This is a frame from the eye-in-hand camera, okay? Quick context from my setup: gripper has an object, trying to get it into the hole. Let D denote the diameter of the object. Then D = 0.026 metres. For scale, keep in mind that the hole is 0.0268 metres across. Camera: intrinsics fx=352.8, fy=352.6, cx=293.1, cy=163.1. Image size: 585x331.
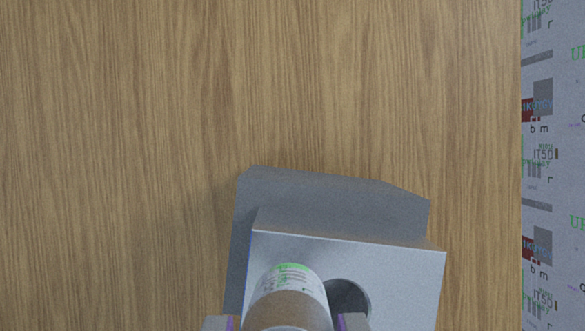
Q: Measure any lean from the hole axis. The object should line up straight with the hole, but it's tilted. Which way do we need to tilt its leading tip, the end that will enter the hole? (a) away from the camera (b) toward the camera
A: b

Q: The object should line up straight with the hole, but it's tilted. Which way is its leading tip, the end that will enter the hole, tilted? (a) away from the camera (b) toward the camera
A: a

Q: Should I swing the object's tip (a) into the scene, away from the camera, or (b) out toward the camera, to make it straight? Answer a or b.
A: b

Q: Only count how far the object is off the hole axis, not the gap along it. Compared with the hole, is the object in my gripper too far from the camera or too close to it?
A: It's too close to the camera.

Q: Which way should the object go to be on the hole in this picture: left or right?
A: right

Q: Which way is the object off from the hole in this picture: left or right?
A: left
